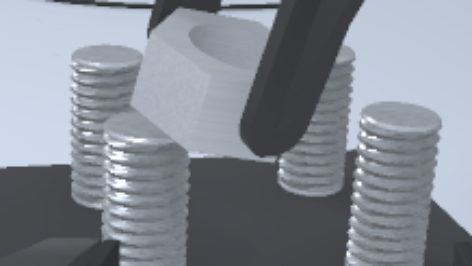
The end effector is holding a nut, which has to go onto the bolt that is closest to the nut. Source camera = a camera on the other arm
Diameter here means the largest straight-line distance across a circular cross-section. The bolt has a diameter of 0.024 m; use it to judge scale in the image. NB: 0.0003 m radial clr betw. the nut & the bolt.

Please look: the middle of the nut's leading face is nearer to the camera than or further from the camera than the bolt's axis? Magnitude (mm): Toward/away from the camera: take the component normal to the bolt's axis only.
nearer, 9 mm
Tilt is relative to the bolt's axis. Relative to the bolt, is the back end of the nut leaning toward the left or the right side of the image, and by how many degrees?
Toward the right side, 13.4 degrees
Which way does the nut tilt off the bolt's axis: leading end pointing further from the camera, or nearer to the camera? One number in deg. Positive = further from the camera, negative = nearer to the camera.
7.6
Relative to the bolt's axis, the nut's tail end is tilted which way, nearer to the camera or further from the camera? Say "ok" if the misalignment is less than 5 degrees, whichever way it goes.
nearer
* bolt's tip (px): (147, 124)
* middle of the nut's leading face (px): (213, 117)
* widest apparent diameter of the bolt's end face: 82 px
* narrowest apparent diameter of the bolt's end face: 28 px
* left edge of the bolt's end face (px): (105, 122)
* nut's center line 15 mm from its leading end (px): (230, 66)
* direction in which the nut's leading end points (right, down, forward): [-0.29, 0.85, 0.44]
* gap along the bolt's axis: 6 mm
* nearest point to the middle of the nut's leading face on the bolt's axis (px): (147, 104)
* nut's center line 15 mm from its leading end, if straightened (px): (216, 61)
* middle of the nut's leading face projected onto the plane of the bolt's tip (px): (212, 138)
